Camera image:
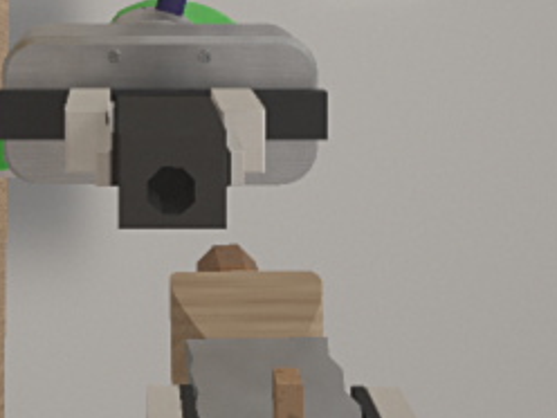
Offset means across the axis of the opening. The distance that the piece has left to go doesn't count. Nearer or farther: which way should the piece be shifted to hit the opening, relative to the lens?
Farther

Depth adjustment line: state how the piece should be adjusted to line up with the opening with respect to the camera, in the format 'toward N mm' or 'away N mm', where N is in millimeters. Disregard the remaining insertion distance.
away 3.8 mm

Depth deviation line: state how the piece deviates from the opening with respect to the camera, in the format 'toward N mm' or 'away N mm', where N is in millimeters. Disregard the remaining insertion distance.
toward 3.8 mm

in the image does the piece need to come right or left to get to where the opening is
left

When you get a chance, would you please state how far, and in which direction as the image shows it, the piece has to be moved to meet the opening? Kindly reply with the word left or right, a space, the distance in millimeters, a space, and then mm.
left 8.2 mm
